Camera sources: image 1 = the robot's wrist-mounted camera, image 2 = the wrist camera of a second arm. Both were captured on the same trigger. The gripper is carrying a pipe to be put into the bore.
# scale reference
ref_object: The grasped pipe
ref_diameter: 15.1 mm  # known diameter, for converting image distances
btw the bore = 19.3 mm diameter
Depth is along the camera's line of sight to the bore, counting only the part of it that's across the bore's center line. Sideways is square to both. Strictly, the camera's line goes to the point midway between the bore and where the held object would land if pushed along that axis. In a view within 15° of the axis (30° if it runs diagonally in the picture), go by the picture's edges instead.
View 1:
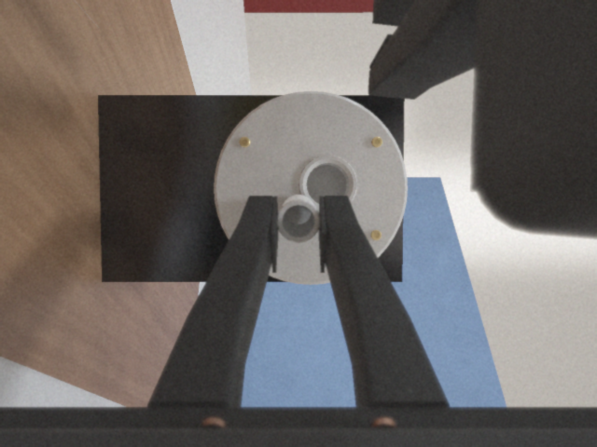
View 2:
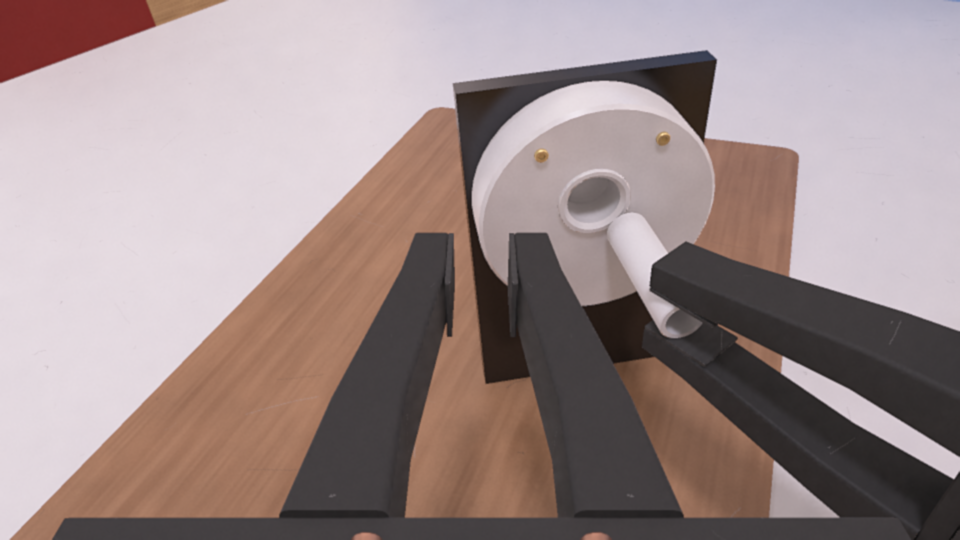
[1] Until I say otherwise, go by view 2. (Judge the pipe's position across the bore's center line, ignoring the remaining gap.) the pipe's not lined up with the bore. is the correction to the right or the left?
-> to the left
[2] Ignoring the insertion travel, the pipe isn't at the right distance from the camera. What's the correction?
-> Bring it closer to the camera.
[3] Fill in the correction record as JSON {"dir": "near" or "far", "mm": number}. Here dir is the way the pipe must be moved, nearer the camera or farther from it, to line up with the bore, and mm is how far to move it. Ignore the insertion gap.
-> {"dir": "near", "mm": 17.1}
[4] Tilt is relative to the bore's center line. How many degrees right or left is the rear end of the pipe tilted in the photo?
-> 2° right.
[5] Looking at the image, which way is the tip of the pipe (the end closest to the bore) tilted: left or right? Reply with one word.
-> left
